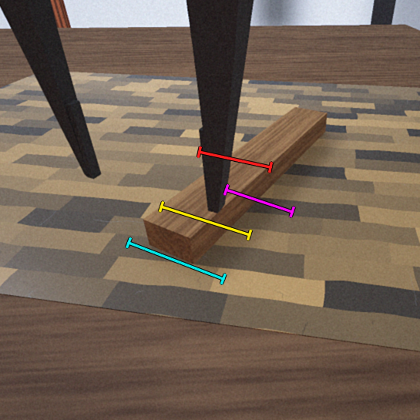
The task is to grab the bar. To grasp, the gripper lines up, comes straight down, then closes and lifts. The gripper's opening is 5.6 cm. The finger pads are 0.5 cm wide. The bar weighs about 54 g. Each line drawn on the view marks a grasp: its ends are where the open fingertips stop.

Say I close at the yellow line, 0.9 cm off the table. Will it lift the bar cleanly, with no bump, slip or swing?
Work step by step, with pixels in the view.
Open fingertips: (161, 206) and (249, 234)
Way in: clear.
The fingers overlap it by 0.8 cm from their tips.
Width at the pads: 2.8 cm
Once gripped, the pads press on it head-on.
Weight: about 54 g
Center of mass: (258, 163), 6.8 cm horizontally from the middle of where it's gripped
The pads can hold that.
Answer: Yes
